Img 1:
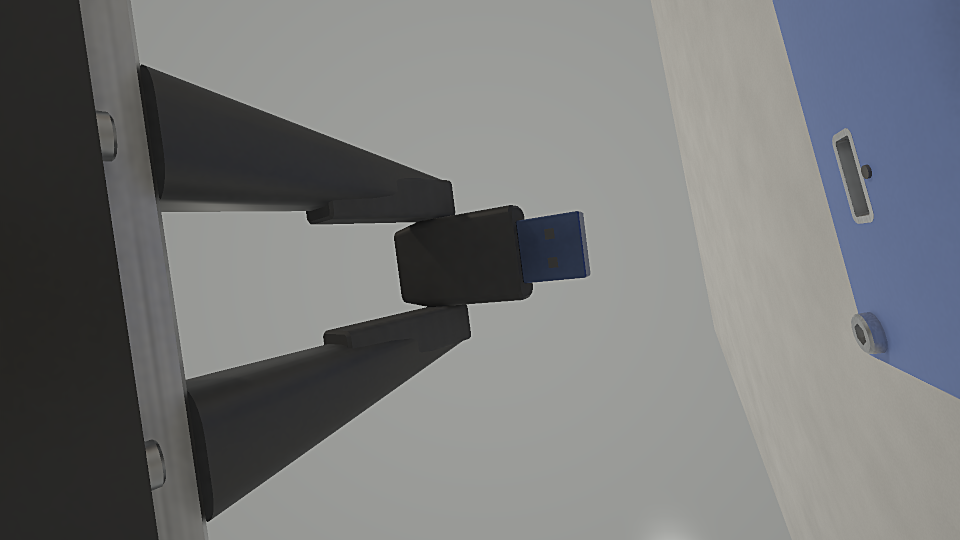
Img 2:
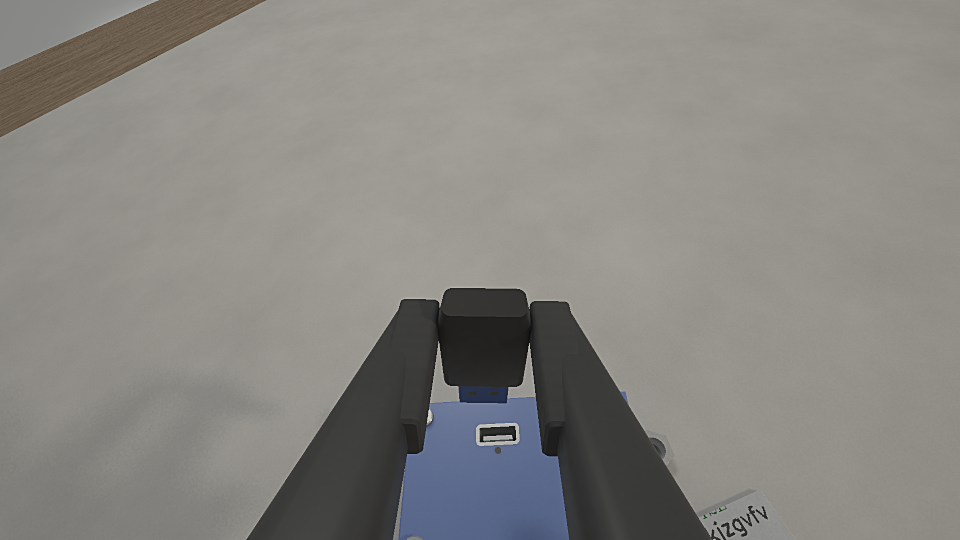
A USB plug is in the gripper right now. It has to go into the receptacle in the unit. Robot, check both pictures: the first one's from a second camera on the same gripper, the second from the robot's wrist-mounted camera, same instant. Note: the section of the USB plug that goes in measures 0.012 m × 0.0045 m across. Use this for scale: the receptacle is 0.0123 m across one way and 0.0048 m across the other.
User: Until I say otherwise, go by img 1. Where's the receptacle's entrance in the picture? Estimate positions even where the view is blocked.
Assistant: [852, 177]
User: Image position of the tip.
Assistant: [584, 243]
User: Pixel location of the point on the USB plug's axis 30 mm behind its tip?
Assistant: [442, 262]
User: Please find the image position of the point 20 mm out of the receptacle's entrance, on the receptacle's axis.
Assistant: [708, 213]
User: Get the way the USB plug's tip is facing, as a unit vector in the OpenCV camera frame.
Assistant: [0.90, -0.10, -0.42]
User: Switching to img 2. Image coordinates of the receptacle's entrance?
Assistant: [497, 434]
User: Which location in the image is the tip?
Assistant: [483, 394]
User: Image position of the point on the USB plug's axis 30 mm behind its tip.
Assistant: [484, 329]
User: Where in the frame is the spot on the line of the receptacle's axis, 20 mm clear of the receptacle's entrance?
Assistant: [491, 412]
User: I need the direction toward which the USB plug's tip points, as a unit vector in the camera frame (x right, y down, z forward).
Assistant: [-0.01, 0.67, 0.75]
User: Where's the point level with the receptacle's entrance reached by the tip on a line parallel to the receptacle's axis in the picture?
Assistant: [497, 443]
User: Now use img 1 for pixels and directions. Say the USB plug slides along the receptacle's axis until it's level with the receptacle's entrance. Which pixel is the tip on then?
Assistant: [861, 174]
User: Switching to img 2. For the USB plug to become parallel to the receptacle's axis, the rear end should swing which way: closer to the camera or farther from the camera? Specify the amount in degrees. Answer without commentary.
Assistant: closer, 1.0 degrees
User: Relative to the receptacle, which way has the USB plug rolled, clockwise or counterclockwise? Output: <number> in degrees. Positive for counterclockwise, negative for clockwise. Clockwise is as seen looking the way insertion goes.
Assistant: -1.6
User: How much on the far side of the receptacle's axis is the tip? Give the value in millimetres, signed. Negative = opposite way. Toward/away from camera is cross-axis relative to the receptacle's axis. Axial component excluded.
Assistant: -3
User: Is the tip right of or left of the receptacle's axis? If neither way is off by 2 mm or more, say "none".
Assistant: none
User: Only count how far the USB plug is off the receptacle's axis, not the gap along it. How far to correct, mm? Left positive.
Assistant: -1 mm
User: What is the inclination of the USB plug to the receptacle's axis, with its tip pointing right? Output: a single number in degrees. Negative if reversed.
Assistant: -7.5
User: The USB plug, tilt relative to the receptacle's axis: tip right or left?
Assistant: left
